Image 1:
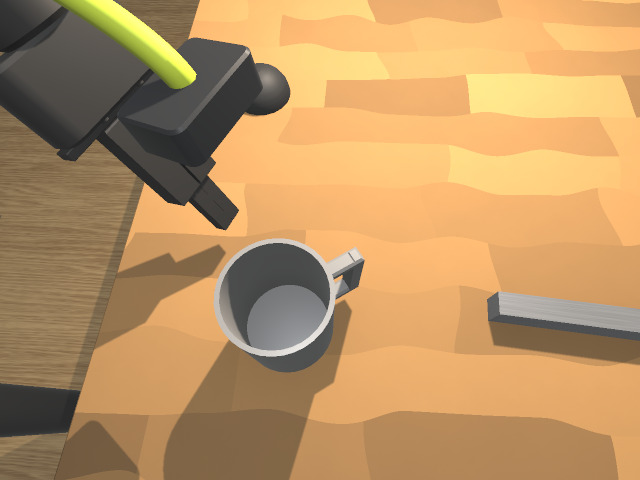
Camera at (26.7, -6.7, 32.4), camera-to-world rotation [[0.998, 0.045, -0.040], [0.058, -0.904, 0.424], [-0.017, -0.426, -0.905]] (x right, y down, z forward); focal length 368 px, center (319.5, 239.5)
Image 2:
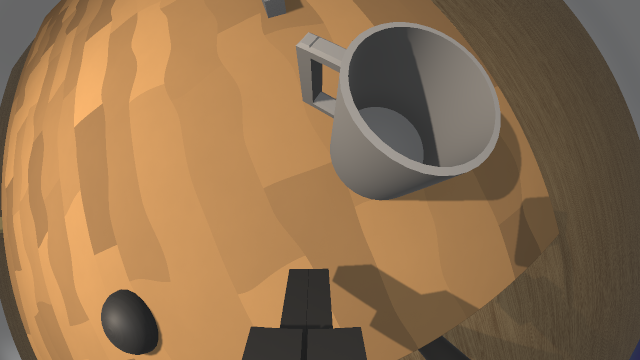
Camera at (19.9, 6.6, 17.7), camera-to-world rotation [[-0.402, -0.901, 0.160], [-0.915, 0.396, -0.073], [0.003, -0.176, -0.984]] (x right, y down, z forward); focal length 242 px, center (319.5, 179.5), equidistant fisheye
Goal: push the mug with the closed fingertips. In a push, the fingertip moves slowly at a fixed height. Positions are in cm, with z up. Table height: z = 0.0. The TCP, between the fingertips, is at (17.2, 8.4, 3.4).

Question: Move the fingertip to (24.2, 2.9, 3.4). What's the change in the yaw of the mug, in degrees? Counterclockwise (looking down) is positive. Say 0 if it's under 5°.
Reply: -20

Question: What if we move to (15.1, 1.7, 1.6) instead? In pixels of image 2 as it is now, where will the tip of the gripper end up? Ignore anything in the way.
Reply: (411, 255)

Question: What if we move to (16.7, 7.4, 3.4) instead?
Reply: (328, 275)
